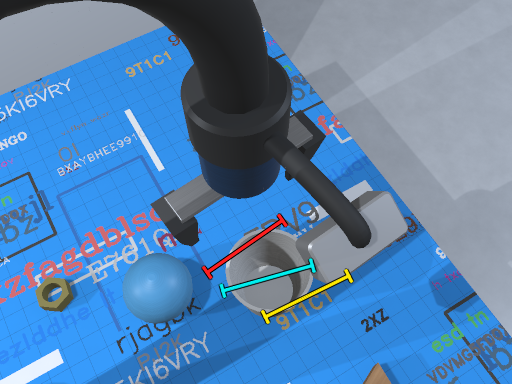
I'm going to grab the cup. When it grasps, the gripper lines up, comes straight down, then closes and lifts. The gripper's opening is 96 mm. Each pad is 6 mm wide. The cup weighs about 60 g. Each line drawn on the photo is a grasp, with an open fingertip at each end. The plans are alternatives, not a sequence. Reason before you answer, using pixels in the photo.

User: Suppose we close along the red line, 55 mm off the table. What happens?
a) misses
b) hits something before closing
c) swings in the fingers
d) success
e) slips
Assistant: Open fingertips: [207, 272] and [282, 220]
Way in: clear.
The fingers overlap it by 15 mm from their tips.
They meet a corner or a slope.
That's too steep for friction to hold.
Answer: e

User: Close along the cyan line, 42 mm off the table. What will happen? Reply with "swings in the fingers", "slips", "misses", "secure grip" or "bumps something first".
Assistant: Open fingertips: [222, 290] and [312, 265]
Way in: clear.
The fingers overlap it by 29 mm from their tips.
Width at the pads: 85 mm
Once gripped, the pads press on it about 10° from head-on.
Weight: about 60 g
Center of mass: [268, 281], 4 mm horizontally from the middle of where it's gripped
The pads can hold that.
Answer: secure grip
